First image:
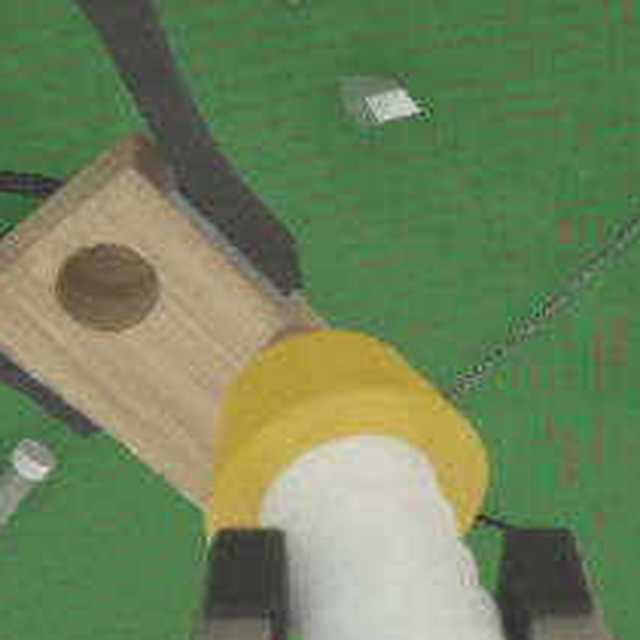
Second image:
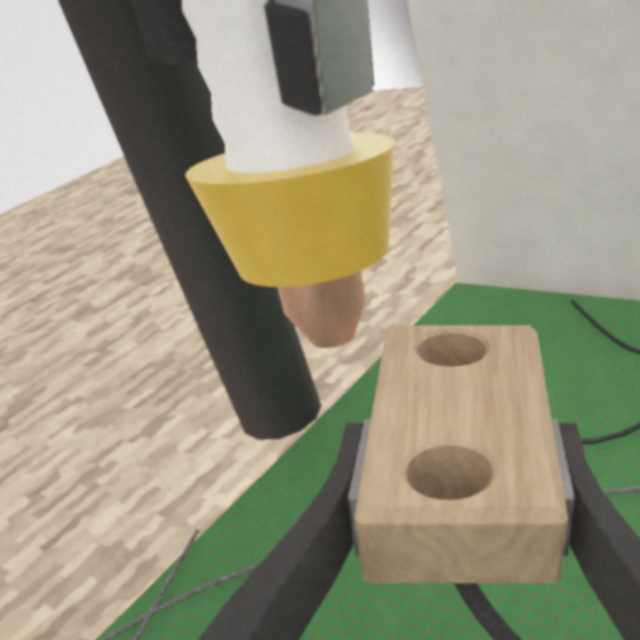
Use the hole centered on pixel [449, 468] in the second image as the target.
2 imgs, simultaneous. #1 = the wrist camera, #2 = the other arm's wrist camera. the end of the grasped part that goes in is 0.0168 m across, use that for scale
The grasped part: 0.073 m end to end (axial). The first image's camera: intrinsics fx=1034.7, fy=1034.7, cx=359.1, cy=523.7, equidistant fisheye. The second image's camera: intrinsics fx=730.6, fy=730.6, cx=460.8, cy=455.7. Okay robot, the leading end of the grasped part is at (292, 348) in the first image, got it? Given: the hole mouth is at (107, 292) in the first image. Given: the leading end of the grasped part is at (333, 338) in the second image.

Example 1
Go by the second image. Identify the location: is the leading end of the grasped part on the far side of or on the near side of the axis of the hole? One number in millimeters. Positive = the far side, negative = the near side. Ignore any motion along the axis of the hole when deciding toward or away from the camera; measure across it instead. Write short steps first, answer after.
The second image: leading end at (333, 338), hole at (449, 468)
The first image: leading end at (292, 348), hole at (107, 292)
Let g be the gap along the axis, d the offset away from the second image's camera, and s the offset to the right in the second image
s ≈ -22.0 mm
In the second image it looks 27.3 mm out along the axis: 0.78 g + 0.63 d + 0.06 s = 27.3
In the first image it looks 29.5 mm across the axis (right is positive): 0.84 d - 0.55 s = 29.5
Solving: g = 20.0 mm, d = 20.7 mm
Answer: 20.7
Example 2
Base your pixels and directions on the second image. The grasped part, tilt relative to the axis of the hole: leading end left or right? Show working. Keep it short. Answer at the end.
Leading end at (333, 338)
50 mm back along its center line: (272, 72)
If it were straight, that would be at (301, 73)
The difference has a component of 30.9 px left
At about 5.99 px/mm, that's 30.9 / 5.99 = 5.2 mm
Its back end leans asin(5.2 / 50) = 6° that way, so its leading end points right
Answer: Right
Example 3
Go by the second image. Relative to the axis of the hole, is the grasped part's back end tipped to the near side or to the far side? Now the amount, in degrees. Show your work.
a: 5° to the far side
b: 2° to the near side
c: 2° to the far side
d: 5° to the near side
If it were straight, the grasped part would be seen about 62° from end-on
It's seen about 67° from end-on
Its back end leans 67 - 62 = 5° to the far side, so its leading end points to the near side
Answer: a
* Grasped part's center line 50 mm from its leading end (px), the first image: (378, 583)
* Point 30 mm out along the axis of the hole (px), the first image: (93, 400)
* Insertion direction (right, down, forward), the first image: [-0.12, -0.71, 0.70]
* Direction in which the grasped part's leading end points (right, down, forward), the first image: [-0.25, -0.69, 0.68]
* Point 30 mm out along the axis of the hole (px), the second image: (447, 339)
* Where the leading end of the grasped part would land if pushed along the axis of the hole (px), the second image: (342, 417)
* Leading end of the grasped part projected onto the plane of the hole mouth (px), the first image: (283, 280)
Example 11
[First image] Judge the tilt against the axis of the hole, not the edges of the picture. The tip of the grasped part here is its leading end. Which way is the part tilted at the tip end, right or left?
Left
